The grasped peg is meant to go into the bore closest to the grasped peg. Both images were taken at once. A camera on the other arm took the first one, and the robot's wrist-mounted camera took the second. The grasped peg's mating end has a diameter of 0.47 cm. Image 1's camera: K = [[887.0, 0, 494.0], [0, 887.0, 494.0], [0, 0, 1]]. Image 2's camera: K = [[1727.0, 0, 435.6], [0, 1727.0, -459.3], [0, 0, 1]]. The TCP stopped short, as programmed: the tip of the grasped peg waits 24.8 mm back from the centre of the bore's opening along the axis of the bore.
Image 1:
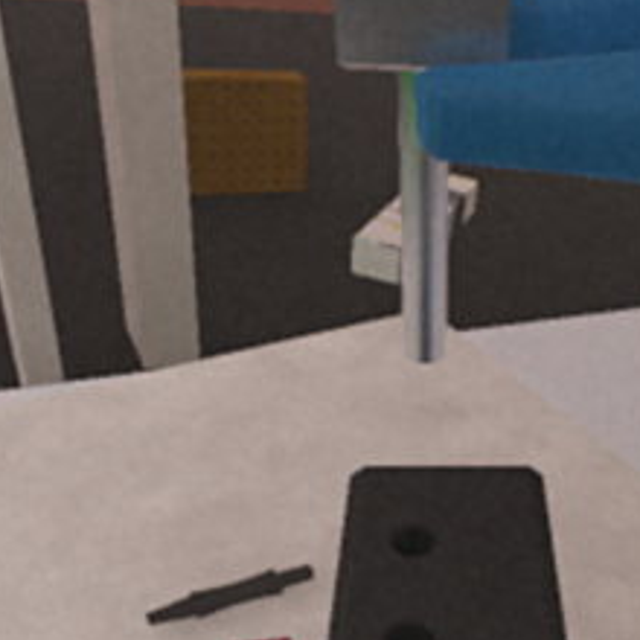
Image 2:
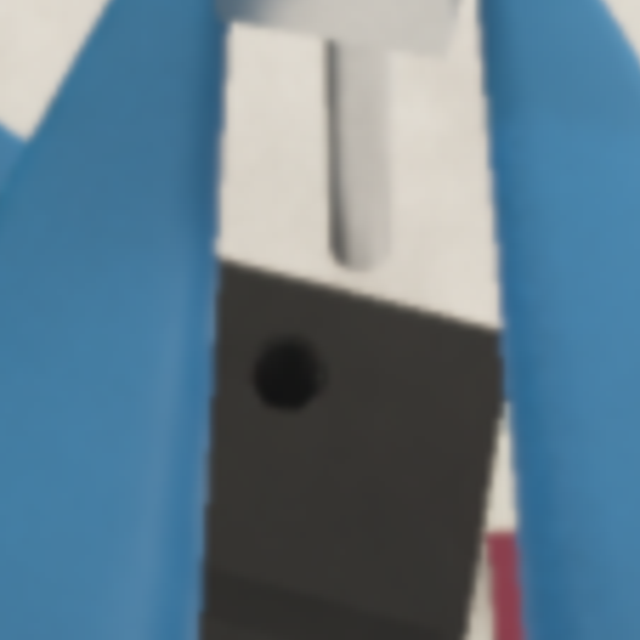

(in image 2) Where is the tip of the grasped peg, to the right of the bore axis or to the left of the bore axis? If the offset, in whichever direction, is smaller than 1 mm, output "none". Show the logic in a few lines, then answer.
Tip at (360, 242), bore at (287, 373)
Gap along the axis ≈ 24.8 mm
Pushed straight in, it lands at (328, 406)
Its miss has a component of 45.5 px right
Scale that way ≈ 12.28 px/mm
Offset = 45.5 / 12.28 = 3.7 mm
So: Right
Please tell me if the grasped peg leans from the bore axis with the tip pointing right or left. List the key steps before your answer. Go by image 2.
Tip at (360, 242)
20 mm back along its center line: (359, 75)
If it were straight, that would be at (393, 77)
The difference has a component of 33.9 px left
At about 15.34 px/mm, that's 33.9 / 15.34 = 2.2 mm
Its rear end leans asin(2.2 / 20) = 6° that way, so its tip points right
So: Right
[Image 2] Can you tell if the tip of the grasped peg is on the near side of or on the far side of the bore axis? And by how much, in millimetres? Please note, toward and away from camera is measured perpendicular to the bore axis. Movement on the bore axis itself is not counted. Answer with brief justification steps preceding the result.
Image 2: tip at (360, 242), bore at (287, 373)
Image 1: tip at (424, 351), bore at (414, 539)
Let g be the gap along the axis, d the offset away from image 2's camera, and s the offset to the right in image 2
s ≈ 3.7 mm
In image 2 it looks 9.2 mm out along the axis: 0.45 g + 0.89 d - 0.02 s = 9.2
In image 1 it looks 21.1 mm out along the axis: 0.75 g - 0.01 d + 0.66 s = 21.1
Solving: g = 24.8 mm, d = -2.1 mm
So: Near side, 2.1 mm
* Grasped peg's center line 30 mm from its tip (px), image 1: (424, 72)
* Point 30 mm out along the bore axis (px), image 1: (406, 325)
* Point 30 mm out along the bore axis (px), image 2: (321, 167)
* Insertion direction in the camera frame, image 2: [-0.13, 0.78, 0.61]
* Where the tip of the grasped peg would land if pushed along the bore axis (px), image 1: (428, 519)
